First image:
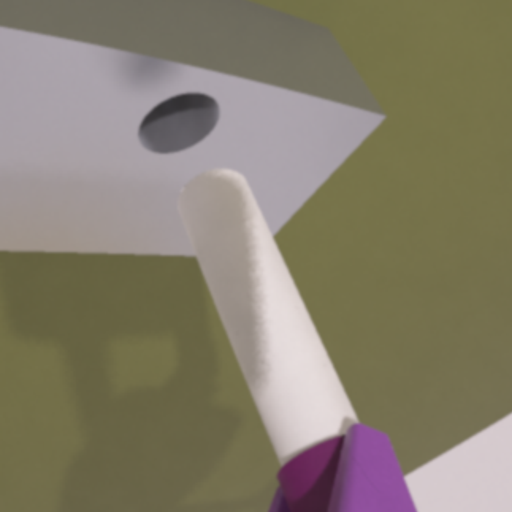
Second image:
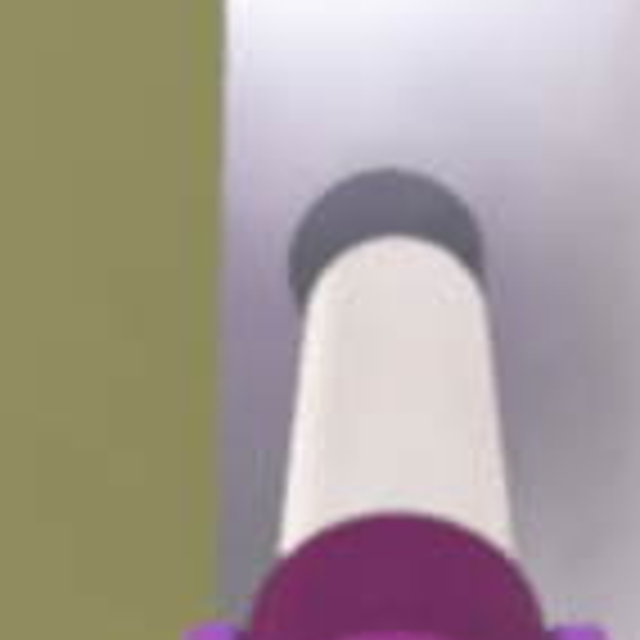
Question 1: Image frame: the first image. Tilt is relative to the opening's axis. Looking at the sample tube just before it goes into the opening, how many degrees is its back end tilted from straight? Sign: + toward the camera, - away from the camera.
+5°
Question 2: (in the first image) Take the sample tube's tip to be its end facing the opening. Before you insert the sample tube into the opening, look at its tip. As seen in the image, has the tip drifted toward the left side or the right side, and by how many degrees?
The right side, 2 degrees
